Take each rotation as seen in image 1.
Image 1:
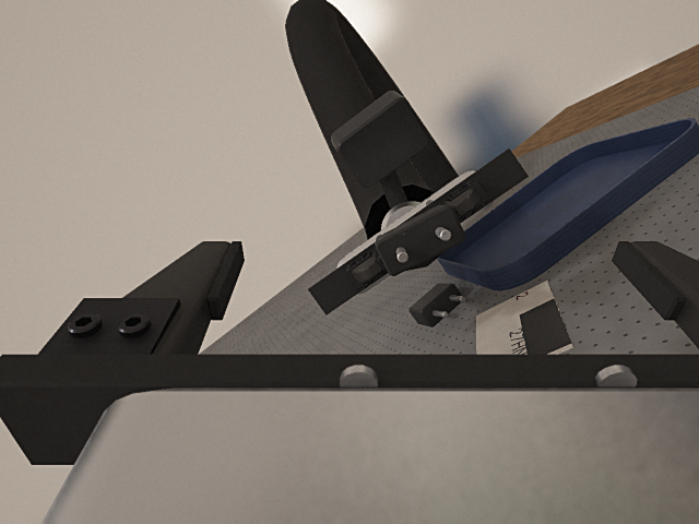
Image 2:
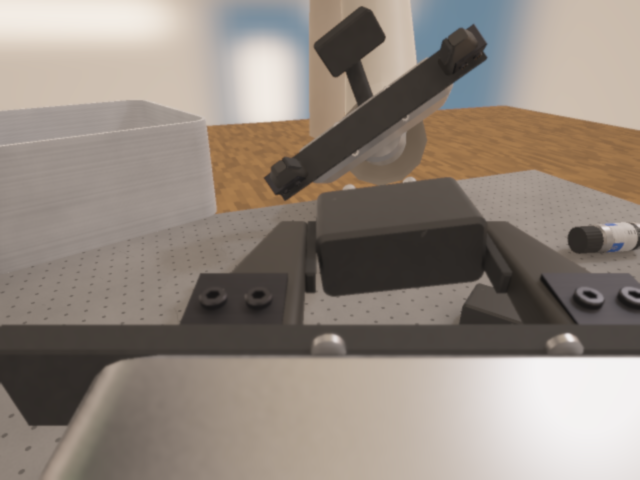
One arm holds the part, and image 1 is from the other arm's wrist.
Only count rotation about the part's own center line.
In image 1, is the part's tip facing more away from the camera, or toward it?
Toward

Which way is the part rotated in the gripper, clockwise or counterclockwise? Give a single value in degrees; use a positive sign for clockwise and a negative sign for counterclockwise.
8
